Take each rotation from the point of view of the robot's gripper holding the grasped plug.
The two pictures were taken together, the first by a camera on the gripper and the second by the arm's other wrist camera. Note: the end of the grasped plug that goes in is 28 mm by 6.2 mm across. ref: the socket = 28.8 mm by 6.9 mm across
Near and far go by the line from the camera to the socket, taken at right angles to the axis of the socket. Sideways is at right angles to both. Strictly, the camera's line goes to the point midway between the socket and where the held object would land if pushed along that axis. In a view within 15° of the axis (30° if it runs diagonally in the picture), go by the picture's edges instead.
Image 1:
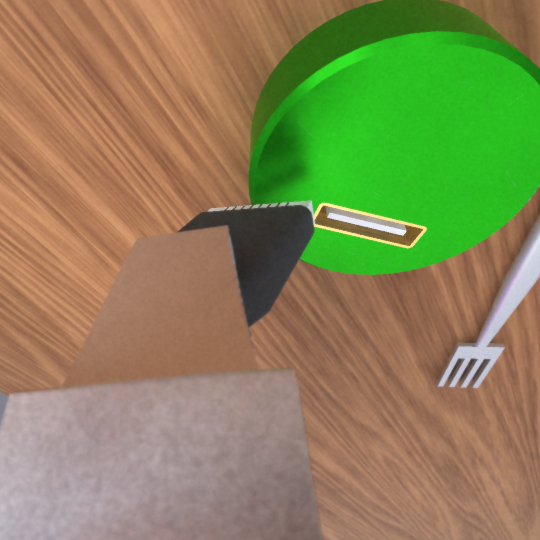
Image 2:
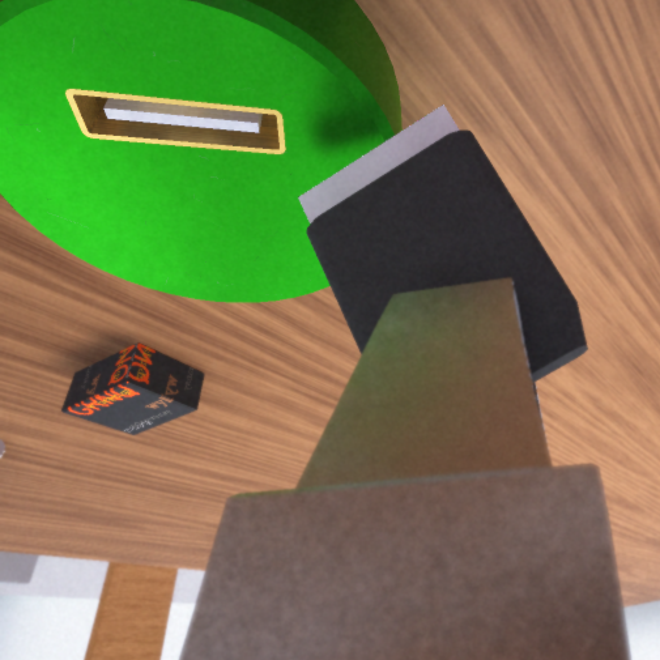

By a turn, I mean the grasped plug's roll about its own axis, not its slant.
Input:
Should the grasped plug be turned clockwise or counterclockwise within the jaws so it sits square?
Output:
clockwise
